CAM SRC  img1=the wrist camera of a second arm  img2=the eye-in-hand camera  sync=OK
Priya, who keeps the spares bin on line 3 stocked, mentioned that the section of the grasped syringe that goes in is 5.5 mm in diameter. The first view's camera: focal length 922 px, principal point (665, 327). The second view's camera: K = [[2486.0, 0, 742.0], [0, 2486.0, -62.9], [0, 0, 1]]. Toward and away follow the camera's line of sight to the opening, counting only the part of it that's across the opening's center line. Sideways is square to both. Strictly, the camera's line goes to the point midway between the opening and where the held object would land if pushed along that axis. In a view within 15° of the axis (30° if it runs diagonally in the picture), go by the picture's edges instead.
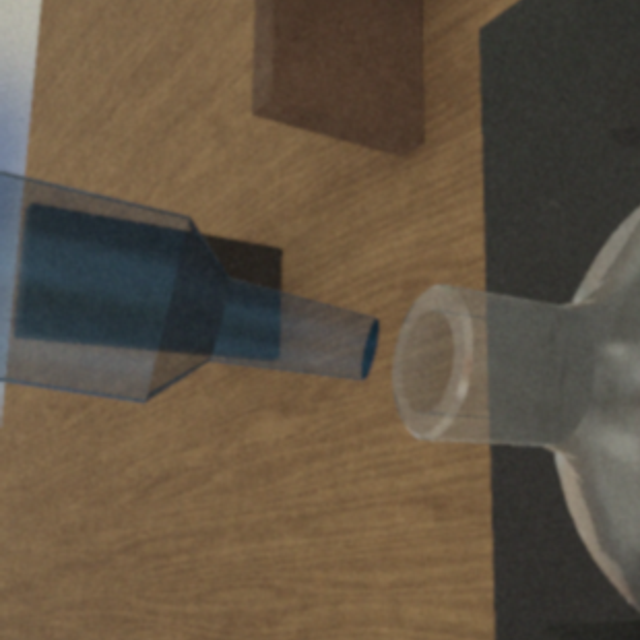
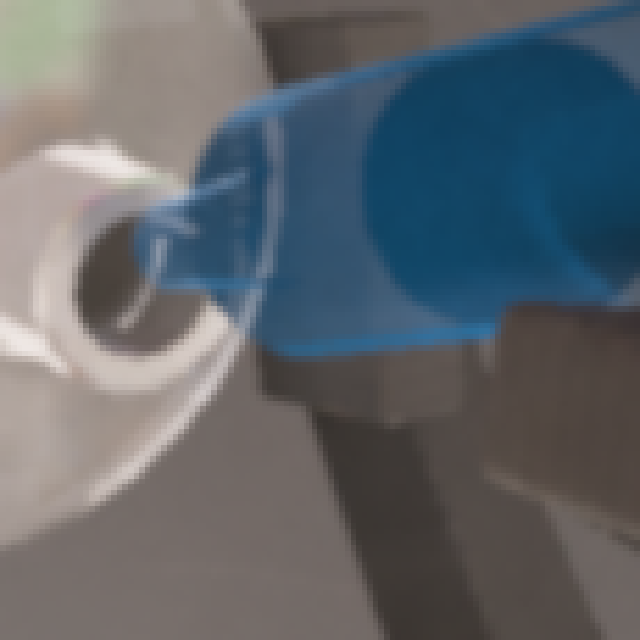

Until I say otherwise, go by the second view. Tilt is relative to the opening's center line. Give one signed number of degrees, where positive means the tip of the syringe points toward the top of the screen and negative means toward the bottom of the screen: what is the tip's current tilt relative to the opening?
-14
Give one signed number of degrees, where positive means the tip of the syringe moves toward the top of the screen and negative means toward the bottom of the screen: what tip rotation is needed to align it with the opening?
14
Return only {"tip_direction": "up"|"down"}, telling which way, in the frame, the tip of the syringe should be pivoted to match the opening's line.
{"tip_direction": "up"}
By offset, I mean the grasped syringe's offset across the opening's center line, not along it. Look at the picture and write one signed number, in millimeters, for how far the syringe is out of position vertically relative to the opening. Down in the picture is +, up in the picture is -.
-2.3 mm
